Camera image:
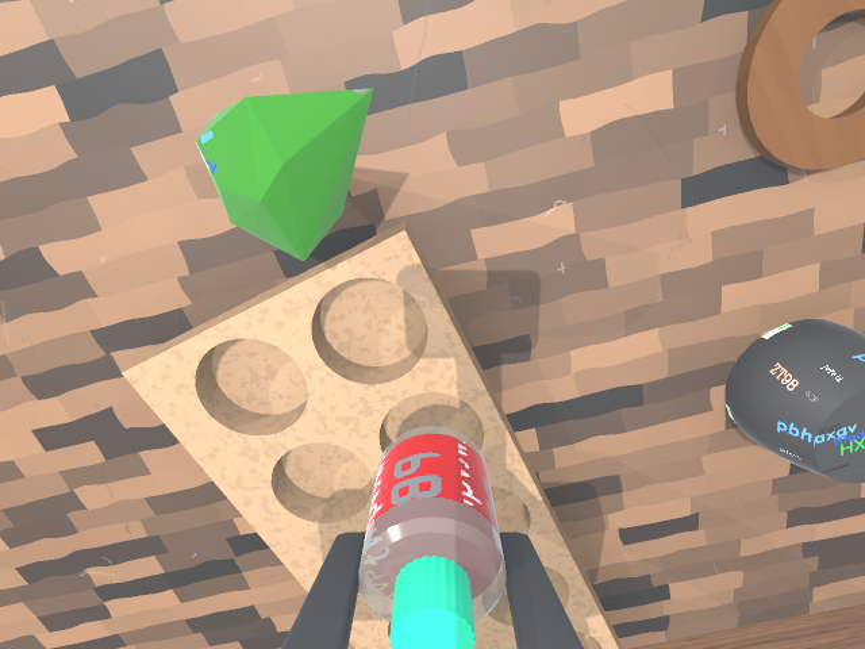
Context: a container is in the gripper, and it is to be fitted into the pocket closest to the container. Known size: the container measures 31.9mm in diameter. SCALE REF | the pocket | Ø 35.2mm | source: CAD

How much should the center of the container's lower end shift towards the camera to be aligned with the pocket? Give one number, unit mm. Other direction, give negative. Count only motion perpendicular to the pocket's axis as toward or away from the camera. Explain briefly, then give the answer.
Leading end at (432, 470), pocket at (431, 438)
Gap along the axis ≈ 18.0 mm
Pushed straight in, it lands at (431, 434)
Its miss has a component of 3.7 px closer to the camera
Scale that way ≈ 2.5 px/mm
Offset = 3.7 / 2.5 = 1.5 mm
Answer: -1.5

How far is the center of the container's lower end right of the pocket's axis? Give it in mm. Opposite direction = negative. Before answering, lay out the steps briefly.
Leading end at (432, 470), pocket at (431, 438)
Gap along the axis ≈ 18.0 mm
Pushed straight in, it lands at (431, 434)
Its miss has a component of 0.4 px left
Scale that way ≈ 2.99 px/mm
Offset = 0.4 / 2.99 = 0.1 mm
Answer: -0.1

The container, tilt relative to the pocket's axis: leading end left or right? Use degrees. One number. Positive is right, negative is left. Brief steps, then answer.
Leading end at (432, 470)
50 mm back along its center line: (432, 628)
If it were straight, that would be at (438, 642)
The difference has a component of 5.5 px left
At about 5.18 px/mm, that's 5.5 / 5.18 = 1.1 mm
Its rear end leans asin(1.1 / 50) = 1° that way, so its leading end points right
Answer: 1

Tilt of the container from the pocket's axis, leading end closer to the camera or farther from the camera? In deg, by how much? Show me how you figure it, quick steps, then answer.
Leading end at (432, 470)
50 mm back along its center line: (432, 628)
If it were straight, that would be at (438, 642)
The difference has a component of 13.4 px closer to the camera
At about 3.5 px/mm, that's 13.4 / 3.5 = 3.8 mm
Its rear end leans asin(3.8 / 50) = 4° that way, so its leading end points farther from the camera
Answer: farther, 4 degrees

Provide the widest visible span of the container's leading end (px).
94 px

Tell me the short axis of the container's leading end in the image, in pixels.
80 px

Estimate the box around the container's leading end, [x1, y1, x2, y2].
[385, 428, 479, 509]

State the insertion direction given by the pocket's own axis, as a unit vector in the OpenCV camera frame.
[-0.02, -0.37, 0.93]

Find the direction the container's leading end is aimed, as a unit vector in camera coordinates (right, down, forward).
[0.00, -0.30, 0.95]

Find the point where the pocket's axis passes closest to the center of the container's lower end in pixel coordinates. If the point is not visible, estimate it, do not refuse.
(433, 474)

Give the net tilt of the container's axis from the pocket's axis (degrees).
5 degrees
